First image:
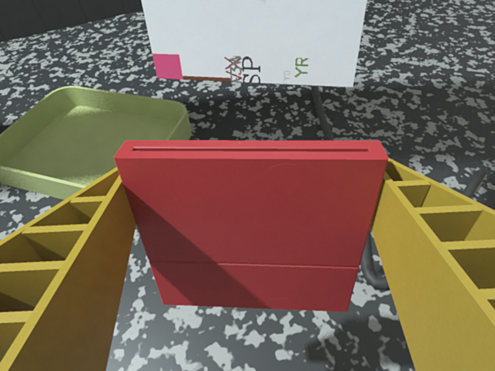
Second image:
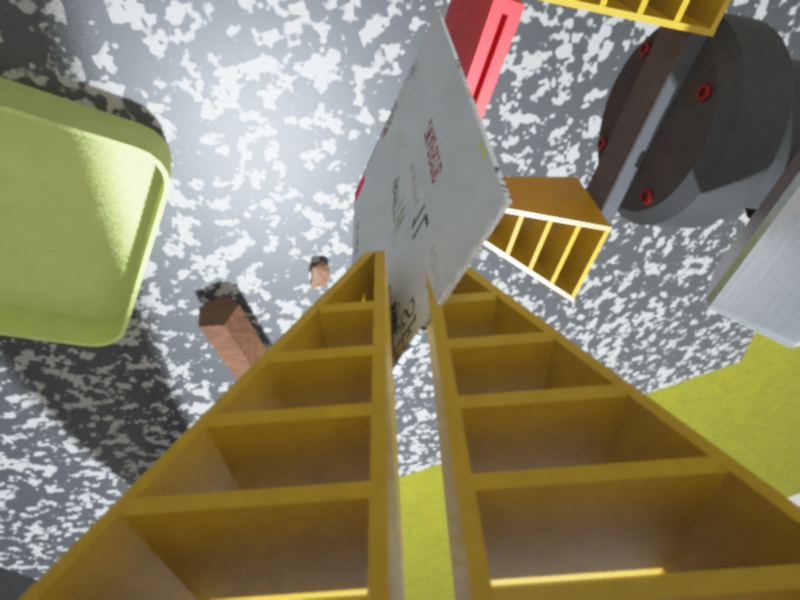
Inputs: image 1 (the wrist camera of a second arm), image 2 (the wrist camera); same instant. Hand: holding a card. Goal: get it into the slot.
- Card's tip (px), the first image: (249, 82)
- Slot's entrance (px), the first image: (247, 149)
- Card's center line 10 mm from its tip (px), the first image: (248, 43)
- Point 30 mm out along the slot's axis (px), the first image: (241, 1)
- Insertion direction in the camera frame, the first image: [0.04, 0.79, 0.61]
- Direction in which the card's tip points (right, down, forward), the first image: [0.04, 0.79, 0.61]
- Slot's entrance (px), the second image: (468, 116)
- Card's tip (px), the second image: (392, 111)
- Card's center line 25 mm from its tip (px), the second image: (395, 154)
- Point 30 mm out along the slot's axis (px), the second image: (485, 167)
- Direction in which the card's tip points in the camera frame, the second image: [-0.04, -0.67, 0.74]
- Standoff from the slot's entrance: 7.6 mm
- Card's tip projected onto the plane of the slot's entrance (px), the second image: (391, 100)
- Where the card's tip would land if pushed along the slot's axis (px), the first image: (250, 108)

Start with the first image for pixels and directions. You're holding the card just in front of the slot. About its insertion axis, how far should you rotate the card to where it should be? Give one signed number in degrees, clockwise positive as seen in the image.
-9°

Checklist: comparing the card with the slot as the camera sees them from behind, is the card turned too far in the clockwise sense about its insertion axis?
Yes

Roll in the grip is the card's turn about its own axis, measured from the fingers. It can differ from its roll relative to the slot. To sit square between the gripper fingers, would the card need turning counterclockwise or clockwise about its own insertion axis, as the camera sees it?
Counterclockwise

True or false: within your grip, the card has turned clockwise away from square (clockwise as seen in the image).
True

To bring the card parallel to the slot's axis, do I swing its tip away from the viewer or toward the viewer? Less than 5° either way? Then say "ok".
ok

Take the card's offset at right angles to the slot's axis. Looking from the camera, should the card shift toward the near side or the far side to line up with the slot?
Near side

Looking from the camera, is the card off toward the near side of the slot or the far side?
Far side

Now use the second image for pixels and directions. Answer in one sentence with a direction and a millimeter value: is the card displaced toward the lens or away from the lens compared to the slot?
It is displaced 10.2 mm toward the lens.

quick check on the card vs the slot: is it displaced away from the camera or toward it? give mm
toward the camera, 10.2 mm
